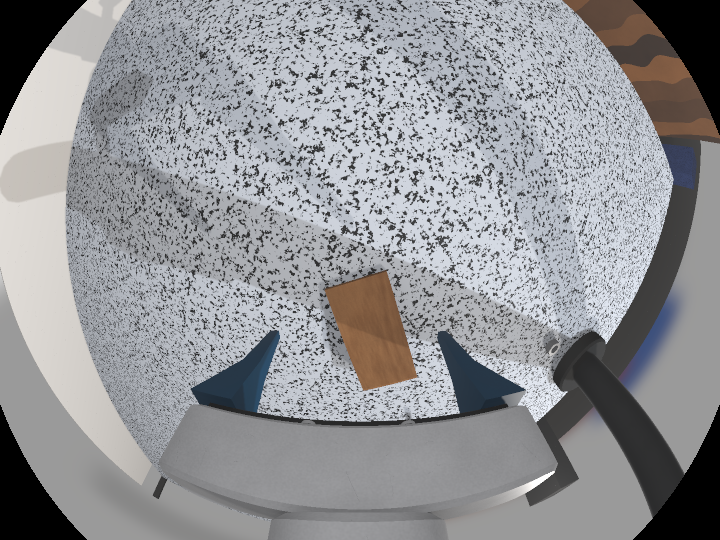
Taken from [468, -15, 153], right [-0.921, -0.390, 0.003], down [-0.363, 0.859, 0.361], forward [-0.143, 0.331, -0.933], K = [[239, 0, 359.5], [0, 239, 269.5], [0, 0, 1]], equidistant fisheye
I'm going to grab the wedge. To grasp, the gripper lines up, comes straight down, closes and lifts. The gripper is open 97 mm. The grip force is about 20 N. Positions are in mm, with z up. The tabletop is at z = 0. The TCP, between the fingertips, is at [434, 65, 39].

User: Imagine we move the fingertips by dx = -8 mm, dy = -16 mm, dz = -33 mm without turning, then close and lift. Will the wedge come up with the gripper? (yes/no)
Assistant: no

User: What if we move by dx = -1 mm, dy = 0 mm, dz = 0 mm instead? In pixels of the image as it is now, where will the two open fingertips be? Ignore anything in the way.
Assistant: [281, 334] and [439, 334]

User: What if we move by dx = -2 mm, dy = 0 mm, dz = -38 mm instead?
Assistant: [295, 304] and [425, 305]

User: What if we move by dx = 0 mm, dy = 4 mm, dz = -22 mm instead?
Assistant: [287, 319] and [426, 320]

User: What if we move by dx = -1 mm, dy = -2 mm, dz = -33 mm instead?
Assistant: [293, 305] and [427, 305]

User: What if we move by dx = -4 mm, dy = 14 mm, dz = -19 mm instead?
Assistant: [288, 334] and [424, 335]

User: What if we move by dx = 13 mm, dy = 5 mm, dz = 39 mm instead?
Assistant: [233, 375] and [430, 382]
